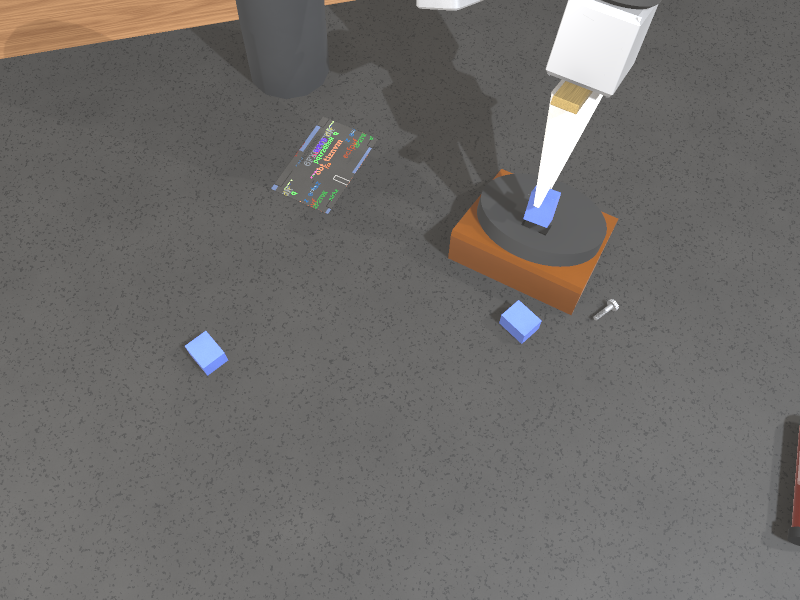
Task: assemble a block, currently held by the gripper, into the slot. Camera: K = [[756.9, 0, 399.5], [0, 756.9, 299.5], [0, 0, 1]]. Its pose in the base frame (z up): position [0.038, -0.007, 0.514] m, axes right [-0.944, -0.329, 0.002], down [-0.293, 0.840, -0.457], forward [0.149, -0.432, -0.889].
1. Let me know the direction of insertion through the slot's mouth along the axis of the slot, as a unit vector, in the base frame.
[0.06, 0.37, -0.93]

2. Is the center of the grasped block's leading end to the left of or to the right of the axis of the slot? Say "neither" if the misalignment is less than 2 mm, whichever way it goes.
neither

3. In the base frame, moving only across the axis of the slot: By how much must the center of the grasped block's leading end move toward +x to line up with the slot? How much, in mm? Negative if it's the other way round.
-0.6

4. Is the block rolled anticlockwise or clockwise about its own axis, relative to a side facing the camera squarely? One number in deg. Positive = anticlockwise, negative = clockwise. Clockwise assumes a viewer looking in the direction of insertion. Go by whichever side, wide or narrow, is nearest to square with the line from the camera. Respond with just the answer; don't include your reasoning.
-9

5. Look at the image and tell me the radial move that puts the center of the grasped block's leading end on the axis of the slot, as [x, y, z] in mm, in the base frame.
[-0.6, -1.5, -0.6]

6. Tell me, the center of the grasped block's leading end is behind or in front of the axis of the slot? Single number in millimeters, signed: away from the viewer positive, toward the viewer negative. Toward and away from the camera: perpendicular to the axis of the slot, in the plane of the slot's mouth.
-1.6

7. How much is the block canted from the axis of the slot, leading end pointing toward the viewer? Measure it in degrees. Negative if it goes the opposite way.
5

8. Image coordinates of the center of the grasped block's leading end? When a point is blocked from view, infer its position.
[537, 219]

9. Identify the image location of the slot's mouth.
[536, 225]

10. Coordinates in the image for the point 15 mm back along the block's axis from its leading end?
[543, 202]

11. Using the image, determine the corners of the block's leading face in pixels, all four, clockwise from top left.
[529, 211], [552, 219], [546, 228], [523, 219]

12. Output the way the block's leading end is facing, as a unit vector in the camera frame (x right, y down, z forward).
[-0.16, 0.78, 0.61]

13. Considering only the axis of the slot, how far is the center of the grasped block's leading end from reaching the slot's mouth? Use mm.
6.1 mm

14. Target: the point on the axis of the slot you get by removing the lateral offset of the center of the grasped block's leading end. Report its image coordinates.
[539, 218]

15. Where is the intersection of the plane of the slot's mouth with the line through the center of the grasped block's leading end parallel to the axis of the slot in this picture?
[535, 225]
